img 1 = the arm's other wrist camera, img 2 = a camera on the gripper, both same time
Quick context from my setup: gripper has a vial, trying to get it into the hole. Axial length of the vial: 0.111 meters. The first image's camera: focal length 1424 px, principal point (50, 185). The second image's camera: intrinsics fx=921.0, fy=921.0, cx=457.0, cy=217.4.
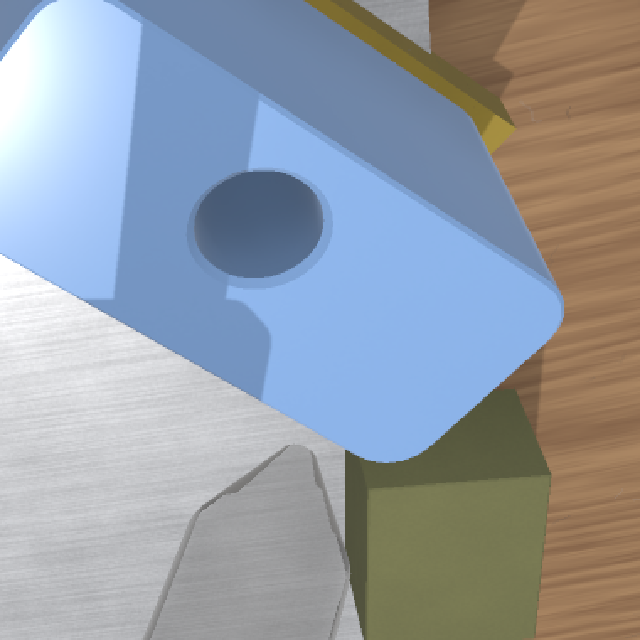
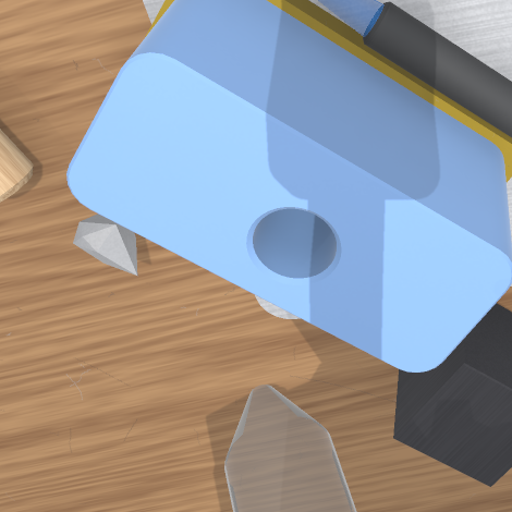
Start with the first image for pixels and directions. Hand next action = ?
Tilt the vial's back end 20° right and 5° farther from the camera, pivoting on its tip. Move the vial 1.5 mm right. Then guide it straight in.
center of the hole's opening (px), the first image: (259, 230)
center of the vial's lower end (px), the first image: (298, 459)
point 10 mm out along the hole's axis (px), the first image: (268, 269)
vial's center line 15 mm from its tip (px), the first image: (269, 547)
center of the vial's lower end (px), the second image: (262, 394)
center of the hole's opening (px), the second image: (294, 247)
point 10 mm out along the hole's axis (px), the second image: (287, 272)
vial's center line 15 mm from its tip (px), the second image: (278, 451)
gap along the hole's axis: 48.6 mm
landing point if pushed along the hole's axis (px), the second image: (300, 246)
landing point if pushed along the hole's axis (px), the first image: (249, 231)
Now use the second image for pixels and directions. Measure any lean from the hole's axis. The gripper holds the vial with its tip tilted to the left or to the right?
The tip is tilted to the left.
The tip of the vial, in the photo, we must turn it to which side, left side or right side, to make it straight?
right
